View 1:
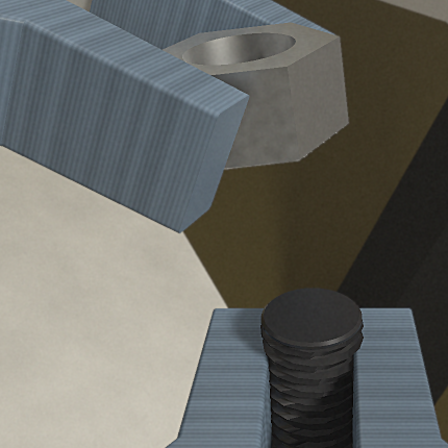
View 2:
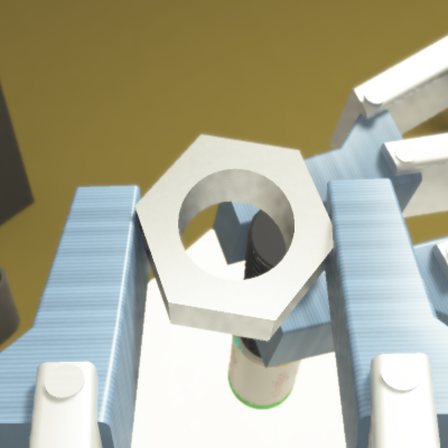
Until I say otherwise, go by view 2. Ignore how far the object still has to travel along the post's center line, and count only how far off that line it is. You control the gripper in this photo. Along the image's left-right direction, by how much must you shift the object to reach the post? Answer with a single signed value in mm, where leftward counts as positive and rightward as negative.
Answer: -9 mm
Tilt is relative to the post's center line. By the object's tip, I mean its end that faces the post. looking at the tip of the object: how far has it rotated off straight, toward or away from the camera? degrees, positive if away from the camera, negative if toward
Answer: +7°
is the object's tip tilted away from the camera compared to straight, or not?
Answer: yes
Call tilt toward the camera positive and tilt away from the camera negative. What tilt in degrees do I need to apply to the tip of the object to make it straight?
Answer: +7°
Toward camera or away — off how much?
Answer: 15 mm toward the camera.
